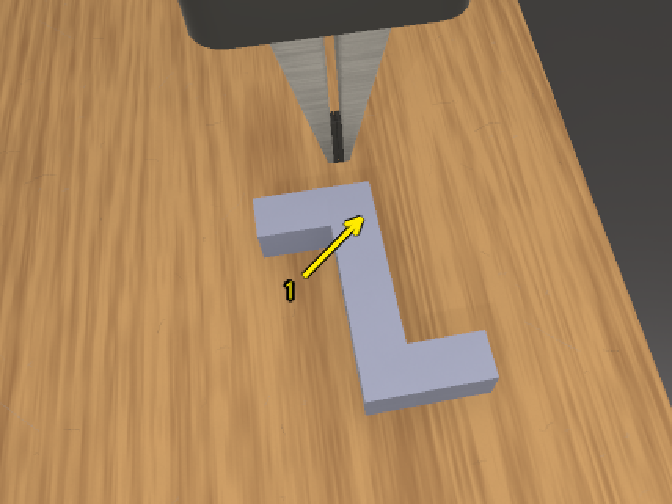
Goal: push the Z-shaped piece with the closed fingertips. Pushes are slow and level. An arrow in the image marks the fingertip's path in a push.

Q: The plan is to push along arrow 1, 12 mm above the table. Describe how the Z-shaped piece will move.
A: It slides, and turns clockwise by about 15° (seen from above).
